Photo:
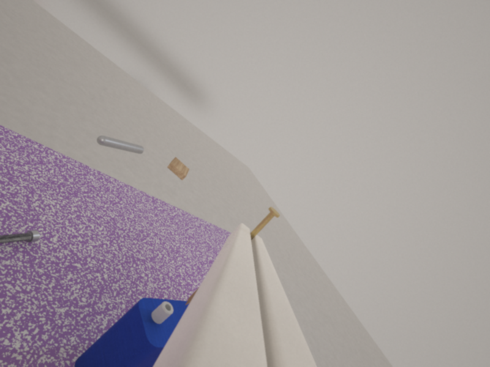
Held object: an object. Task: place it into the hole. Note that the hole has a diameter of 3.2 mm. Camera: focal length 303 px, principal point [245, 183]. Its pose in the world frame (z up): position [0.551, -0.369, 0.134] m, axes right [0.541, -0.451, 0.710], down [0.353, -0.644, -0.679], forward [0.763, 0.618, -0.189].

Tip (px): [185, 304]
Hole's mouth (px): [168, 307]
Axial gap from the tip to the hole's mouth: 9.4 mm
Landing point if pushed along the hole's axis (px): [170, 318]
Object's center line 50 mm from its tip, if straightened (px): [276, 223]
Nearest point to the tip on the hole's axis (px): [183, 293]

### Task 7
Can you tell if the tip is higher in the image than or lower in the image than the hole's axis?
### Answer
Lower

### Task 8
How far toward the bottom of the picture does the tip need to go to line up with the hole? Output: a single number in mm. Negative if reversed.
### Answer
-4.0

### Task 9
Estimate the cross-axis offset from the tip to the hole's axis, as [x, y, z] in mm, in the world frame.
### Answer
[1.1, 5.3, 0.0]

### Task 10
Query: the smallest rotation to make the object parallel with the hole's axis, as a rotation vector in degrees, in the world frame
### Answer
[3, 3, 0]

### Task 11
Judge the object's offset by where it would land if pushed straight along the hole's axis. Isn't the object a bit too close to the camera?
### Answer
Yes
